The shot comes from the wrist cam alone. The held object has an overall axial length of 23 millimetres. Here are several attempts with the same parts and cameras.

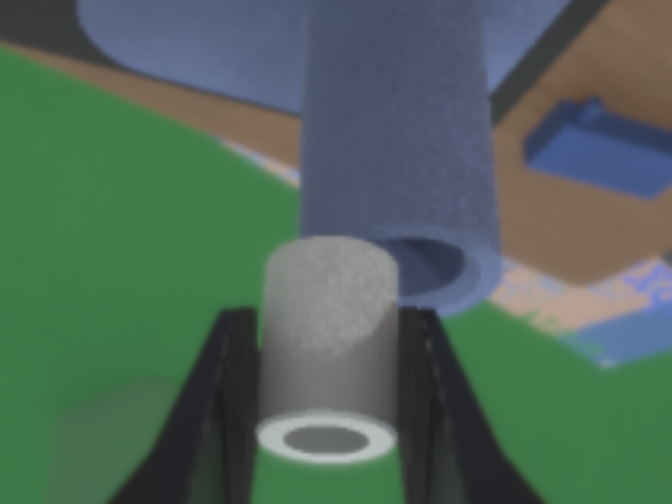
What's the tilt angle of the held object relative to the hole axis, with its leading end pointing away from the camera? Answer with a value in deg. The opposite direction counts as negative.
1.8

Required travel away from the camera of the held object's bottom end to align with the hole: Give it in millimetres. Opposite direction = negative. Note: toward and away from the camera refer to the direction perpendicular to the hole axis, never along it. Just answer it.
3

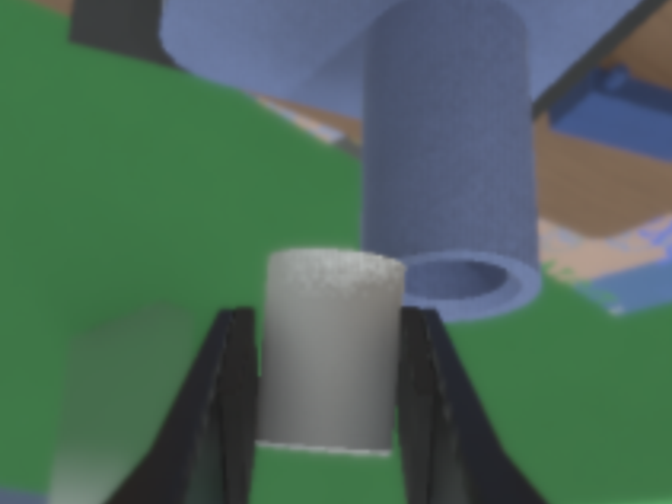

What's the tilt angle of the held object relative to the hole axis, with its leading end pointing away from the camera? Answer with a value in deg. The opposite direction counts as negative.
-13.6

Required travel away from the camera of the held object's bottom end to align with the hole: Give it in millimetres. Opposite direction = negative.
24

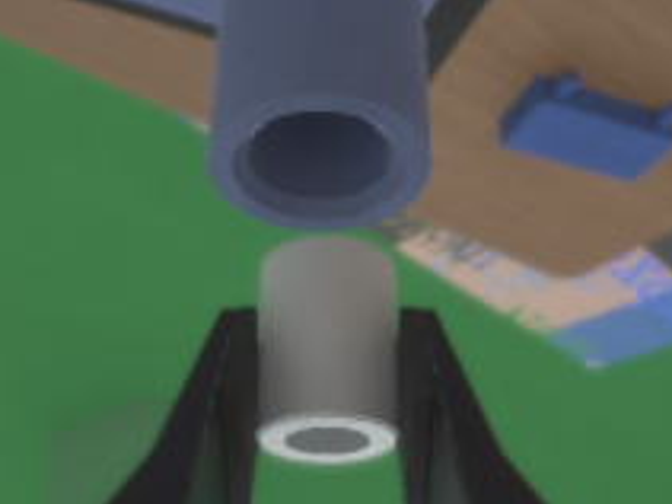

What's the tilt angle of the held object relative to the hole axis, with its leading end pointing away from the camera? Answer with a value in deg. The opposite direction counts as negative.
-0.8

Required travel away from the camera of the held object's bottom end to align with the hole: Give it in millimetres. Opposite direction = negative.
-11

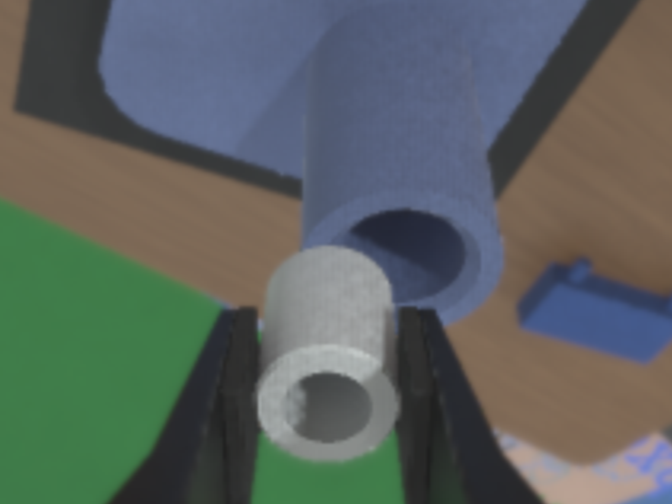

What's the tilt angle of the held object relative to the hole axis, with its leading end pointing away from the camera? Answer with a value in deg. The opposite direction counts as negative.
15.5

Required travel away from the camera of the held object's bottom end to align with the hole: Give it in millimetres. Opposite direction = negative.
-3
